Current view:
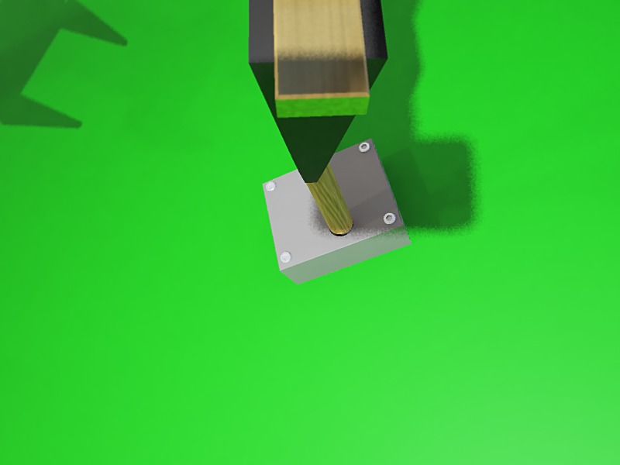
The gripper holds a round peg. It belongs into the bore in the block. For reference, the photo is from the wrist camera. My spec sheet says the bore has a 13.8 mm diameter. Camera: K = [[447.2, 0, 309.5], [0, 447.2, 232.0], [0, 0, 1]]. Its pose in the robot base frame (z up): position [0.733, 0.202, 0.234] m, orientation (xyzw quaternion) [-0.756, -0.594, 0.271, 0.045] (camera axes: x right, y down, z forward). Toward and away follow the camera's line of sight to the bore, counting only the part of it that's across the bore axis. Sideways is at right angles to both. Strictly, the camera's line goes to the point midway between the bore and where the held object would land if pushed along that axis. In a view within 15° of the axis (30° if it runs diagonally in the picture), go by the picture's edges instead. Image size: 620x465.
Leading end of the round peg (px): [340, 223]
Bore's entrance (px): [341, 224]
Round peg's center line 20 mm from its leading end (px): [331, 203]
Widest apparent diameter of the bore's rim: 26 px
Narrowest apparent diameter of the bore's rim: 22 px
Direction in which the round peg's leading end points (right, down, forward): [0.29, 0.48, 0.83]
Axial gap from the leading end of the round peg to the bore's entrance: 2.5 mm
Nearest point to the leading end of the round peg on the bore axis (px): [339, 222]
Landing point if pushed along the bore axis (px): [342, 225]
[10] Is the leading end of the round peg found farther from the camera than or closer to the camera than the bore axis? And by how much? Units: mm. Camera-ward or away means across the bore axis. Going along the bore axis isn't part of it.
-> 0.6 mm closer
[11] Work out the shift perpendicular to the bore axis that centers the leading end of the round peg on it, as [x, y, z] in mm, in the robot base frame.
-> [-0.4, -0.6, 0.0]
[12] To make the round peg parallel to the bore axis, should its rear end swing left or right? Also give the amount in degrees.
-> 6° left
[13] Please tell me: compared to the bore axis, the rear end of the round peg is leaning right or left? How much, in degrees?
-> 6° right
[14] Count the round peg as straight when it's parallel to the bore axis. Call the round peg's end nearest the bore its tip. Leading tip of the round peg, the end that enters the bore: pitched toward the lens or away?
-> Toward the lens
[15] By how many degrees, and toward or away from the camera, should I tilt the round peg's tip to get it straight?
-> 2 degrees, away from the camera.
